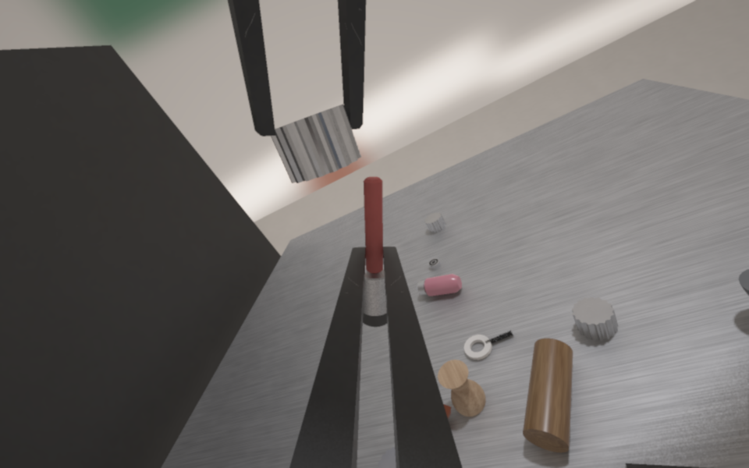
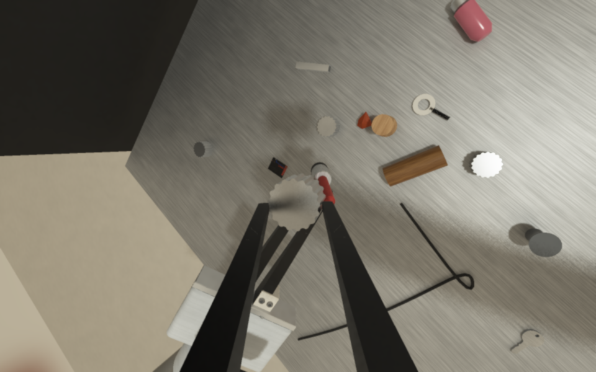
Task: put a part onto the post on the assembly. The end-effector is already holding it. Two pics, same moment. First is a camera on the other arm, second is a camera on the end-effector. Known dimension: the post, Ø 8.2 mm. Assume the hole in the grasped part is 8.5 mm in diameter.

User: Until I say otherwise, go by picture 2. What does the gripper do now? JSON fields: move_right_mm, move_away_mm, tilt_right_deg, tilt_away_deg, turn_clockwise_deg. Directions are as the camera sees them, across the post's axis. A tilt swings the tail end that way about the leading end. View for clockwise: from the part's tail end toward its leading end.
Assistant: {"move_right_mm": 16.8, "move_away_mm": 9.6, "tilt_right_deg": 13, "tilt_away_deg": 13, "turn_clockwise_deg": 0}

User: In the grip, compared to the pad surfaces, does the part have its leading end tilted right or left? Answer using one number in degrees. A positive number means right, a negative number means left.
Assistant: +15
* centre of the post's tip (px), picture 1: [372, 178]
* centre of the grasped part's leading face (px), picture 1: [326, 168]
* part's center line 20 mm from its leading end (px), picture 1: [306, 119]
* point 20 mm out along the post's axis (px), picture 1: [371, 128]
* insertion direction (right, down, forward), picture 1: [0.02, 0.92, 0.39]
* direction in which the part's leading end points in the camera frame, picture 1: [0.32, 0.87, 0.36]
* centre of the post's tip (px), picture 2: [329, 202]
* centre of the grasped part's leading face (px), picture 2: [301, 197]
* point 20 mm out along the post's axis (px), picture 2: [333, 216]
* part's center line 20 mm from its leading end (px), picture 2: [293, 205]
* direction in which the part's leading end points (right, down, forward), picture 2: [0.25, -0.18, 0.95]
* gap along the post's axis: 5.3 mm
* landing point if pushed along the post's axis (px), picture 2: [301, 194]
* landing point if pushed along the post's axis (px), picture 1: [327, 181]
